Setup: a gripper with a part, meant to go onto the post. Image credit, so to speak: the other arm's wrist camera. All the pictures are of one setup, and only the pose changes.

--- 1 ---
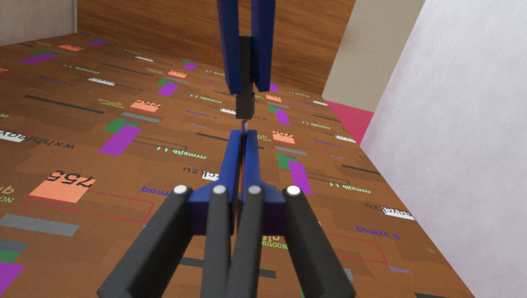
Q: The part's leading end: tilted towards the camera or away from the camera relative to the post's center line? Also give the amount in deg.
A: 0.0 deg
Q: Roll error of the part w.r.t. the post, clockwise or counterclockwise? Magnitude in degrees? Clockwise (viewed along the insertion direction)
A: counterclockwise, 2.9 deg

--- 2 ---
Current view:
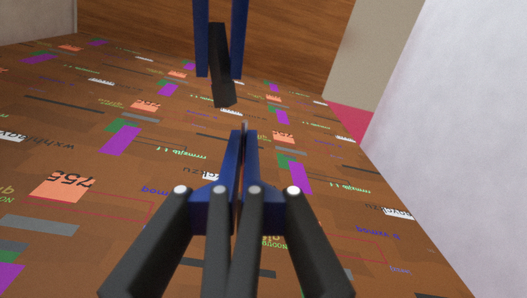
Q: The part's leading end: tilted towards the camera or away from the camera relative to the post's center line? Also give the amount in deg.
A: towards, 5.2 deg
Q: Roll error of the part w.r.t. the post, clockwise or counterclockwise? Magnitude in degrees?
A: clockwise, 9.0 deg

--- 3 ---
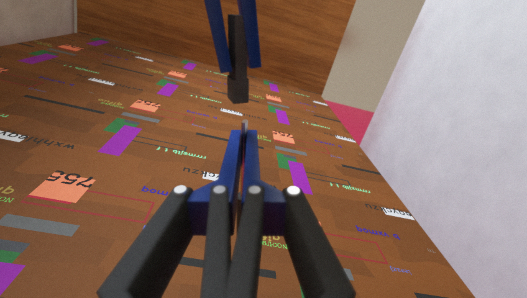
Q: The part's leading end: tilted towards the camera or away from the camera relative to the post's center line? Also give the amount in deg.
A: away, 2.4 deg
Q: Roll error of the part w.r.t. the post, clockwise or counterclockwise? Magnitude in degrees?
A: counterclockwise, 31.9 deg

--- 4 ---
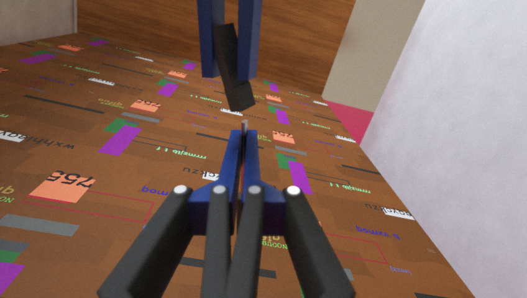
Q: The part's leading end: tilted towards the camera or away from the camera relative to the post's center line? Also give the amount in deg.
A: towards, 4.2 deg
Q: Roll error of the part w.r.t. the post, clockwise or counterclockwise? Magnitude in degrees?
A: clockwise, 27.2 deg

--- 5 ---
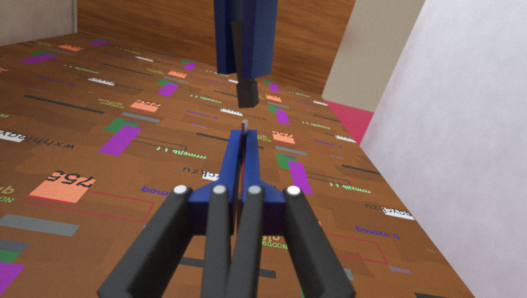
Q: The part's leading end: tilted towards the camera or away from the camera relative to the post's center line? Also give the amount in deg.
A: towards, 4.9 deg
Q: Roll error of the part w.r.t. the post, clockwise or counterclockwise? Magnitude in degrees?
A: clockwise, 1.5 deg

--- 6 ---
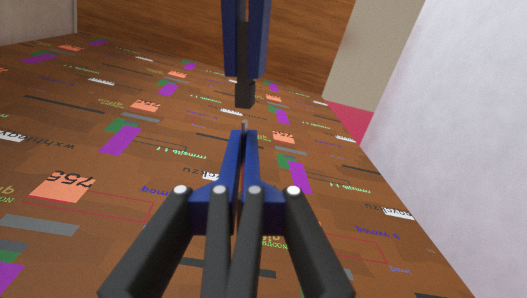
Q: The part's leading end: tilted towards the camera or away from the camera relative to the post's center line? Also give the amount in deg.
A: 0.0 deg
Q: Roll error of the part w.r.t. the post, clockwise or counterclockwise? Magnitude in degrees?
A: 0.0 deg

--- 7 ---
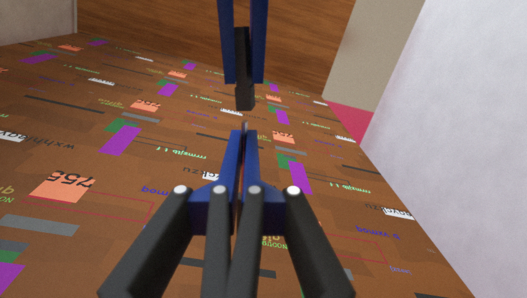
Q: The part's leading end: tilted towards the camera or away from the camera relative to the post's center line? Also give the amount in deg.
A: towards, 1.3 deg
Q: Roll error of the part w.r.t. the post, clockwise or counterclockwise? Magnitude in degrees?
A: counterclockwise, 1.4 deg

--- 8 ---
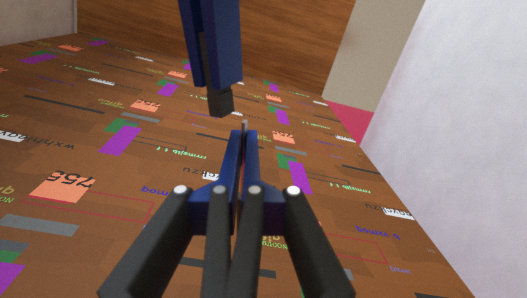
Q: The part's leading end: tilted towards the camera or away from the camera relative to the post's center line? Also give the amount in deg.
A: away, 2.3 deg
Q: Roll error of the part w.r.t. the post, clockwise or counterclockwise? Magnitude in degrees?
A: clockwise, 19.6 deg
